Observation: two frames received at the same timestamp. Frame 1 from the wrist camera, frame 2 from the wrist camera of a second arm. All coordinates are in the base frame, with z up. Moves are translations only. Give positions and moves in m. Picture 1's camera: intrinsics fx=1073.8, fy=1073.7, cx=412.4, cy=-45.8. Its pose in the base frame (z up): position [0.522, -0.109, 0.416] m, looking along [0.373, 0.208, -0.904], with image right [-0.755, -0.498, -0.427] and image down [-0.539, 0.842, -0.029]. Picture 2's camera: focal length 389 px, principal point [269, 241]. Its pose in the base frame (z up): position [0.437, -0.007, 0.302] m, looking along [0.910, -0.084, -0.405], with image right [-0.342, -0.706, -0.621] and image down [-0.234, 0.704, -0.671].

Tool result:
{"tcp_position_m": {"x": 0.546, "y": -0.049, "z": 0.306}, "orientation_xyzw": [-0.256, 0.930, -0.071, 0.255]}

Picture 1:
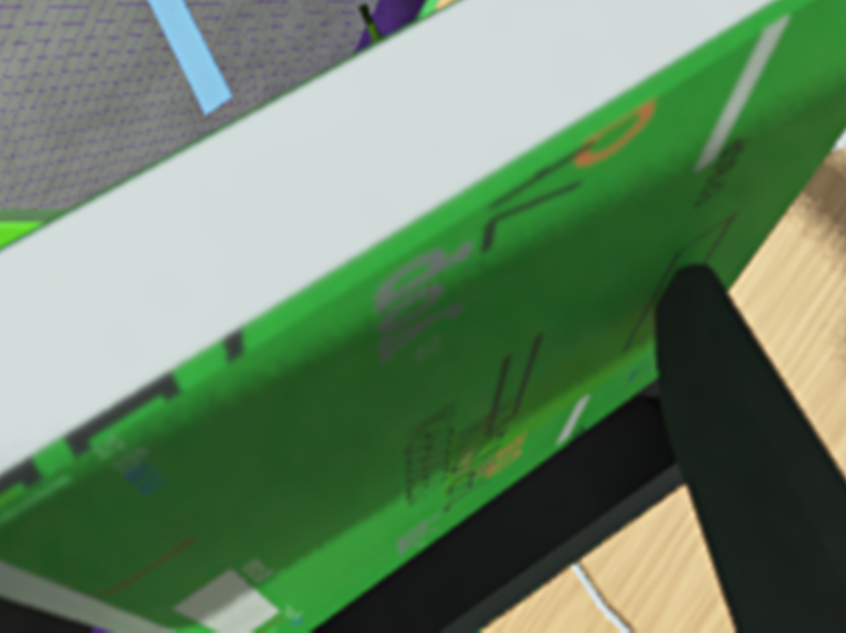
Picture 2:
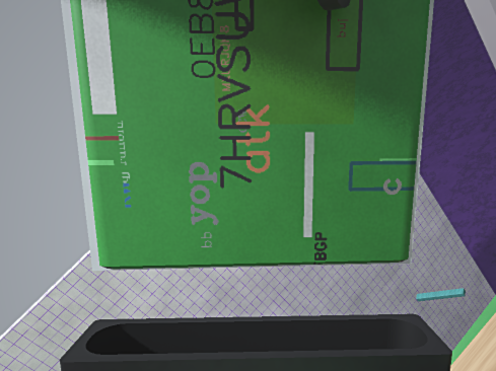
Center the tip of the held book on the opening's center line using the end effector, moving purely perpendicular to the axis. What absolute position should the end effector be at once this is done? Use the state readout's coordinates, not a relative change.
{"x": 0.538, "y": -0.047, "z": 0.307}
